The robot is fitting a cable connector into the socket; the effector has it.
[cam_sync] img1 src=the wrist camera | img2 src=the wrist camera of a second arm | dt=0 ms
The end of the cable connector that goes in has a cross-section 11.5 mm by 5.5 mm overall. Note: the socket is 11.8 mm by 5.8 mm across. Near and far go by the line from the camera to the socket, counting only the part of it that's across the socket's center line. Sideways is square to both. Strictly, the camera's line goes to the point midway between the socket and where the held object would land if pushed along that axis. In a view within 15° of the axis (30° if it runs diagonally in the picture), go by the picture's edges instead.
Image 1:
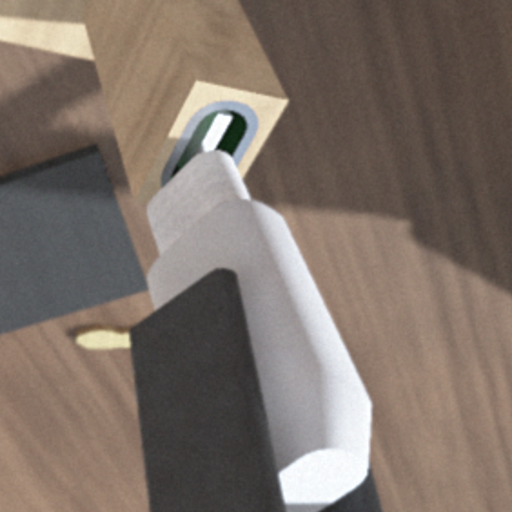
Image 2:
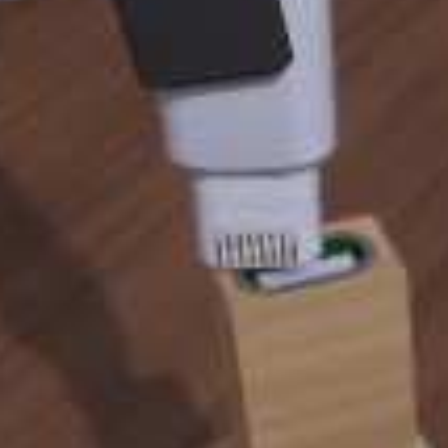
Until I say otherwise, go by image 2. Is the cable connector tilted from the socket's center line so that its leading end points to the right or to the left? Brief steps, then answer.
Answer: Leading end at (261, 252)
10 mm back along its center line: (253, 161)
If it were straight, that would be at (249, 162)
The difference has a component of 3.5 px to the right
At about 11.08 px/mm, that's 3.5 / 11.08 = 0.3 mm
Its rear end leans asin(0.3 / 10) = 2° that way, so its leading end points to the left
Answer: left
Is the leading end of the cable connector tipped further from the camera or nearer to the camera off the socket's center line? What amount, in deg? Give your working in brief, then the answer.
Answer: If it were straight, the cable connector would be seen about 56° from end-on
It's seen about 57° from end-on
Its rear end leans 57 - 56 = 1° further from the camera, so its leading end points nearer to the camera
Answer: nearer, 1 degree
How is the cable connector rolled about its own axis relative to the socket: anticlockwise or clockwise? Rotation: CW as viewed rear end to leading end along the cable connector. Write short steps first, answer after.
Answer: Across its leading end, its midline runs from (200, 252) to (321, 251)
Matched to the socket, that would run from (201, 264) to (319, 240)
So it's rolled about 20° clockwise
Answer: clockwise
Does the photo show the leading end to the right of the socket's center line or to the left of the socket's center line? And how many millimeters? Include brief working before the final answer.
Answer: Leading end at (261, 252), socket at (305, 261)
Gap along the axis ≈ 1.7 mm
Pushed straight in, it lands at (262, 266)
Its miss has a component of 42.7 px to the left
Scale that way ≈ 10.54 px/mm
Offset = 42.7 / 10.54 = 4.1 mm
Answer: left, 4.1 mm
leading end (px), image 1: (189, 188)
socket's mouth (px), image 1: (208, 153)
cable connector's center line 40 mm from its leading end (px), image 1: (293, 459)
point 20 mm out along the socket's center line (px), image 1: (253, 271)
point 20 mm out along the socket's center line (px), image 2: (285, 77)
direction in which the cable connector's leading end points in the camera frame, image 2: [-0.02, 0.85, 0.53]
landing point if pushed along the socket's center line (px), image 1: (186, 179)
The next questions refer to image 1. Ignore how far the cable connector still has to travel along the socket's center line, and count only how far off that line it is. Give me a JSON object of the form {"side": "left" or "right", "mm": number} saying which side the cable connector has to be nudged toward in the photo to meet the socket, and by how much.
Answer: {"side": "right", "mm": 3.2}
